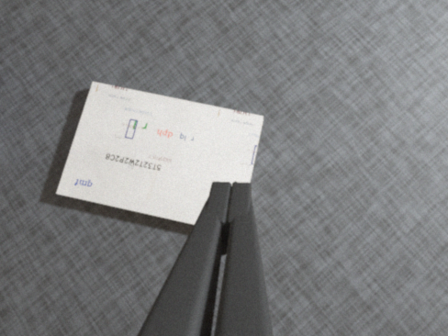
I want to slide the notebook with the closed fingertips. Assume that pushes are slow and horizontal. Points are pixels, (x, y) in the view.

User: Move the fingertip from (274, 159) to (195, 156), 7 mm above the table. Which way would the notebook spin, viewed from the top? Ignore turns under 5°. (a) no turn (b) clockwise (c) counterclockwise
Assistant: a
